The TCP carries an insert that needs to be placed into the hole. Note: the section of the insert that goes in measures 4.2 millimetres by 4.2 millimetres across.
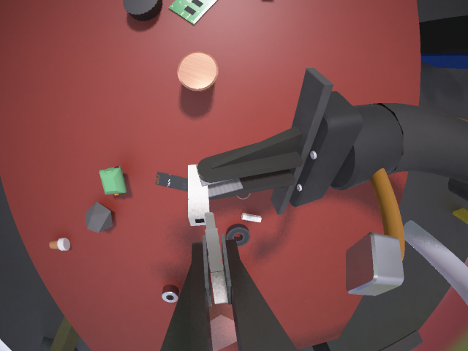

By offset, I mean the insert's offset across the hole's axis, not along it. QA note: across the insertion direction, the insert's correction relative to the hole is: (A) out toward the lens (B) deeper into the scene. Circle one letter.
B

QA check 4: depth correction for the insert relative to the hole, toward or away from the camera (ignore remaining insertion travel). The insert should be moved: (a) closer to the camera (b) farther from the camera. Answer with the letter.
b

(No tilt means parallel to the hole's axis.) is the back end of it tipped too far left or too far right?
right

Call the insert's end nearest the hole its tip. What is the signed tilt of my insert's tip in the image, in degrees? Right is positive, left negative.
-3°

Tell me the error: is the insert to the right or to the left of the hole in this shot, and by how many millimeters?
To the right, 4.8 millimeters
